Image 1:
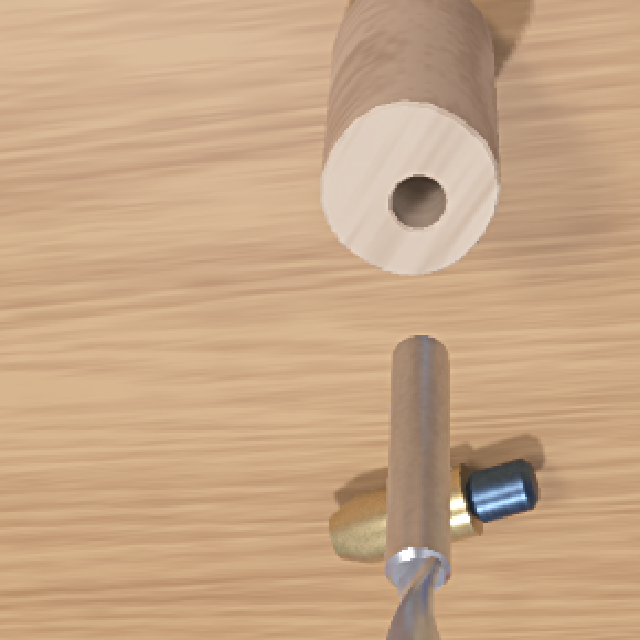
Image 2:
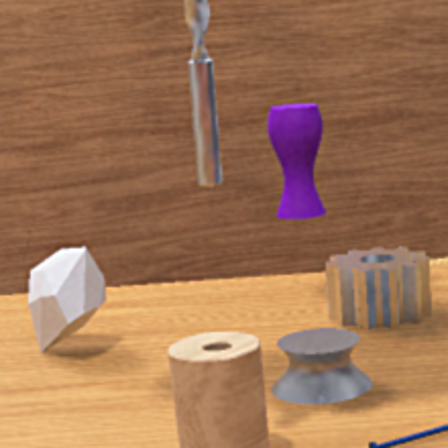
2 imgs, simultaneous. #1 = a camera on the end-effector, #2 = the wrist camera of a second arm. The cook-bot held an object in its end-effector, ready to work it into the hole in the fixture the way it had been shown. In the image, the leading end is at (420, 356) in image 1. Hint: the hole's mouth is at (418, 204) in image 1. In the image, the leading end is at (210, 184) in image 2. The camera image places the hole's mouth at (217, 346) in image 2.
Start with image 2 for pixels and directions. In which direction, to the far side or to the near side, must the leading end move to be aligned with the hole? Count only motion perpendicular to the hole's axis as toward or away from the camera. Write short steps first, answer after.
Image 2: leading end at (210, 184), hole at (217, 346)
Image 1: leading end at (420, 356), hole at (418, 204)
Let g be the gap along the axis, d the offset away from image 2's camera, and s the offset to the right in image 2
s ≈ 2.1 mm
In image 2 it looks 42.5 mm out along the axis: 0.95 g + 0.3 d = 42.5
In image 1 it looks 15.5 mm out along the axis: 0.53 g - 0.83 d - 0.18 s = 15.5
Solving: g = 42.3 mm, d = 7.9 mm
Answer: near side
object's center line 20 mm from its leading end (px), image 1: (419, 481)
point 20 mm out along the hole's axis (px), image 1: (417, 295)
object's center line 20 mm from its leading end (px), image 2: (204, 109)
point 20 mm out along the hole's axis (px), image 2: (210, 273)
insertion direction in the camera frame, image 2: [0.06, 0.96, 0.28]
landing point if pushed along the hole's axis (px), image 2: (224, 337)
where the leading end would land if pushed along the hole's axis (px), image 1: (422, 146)
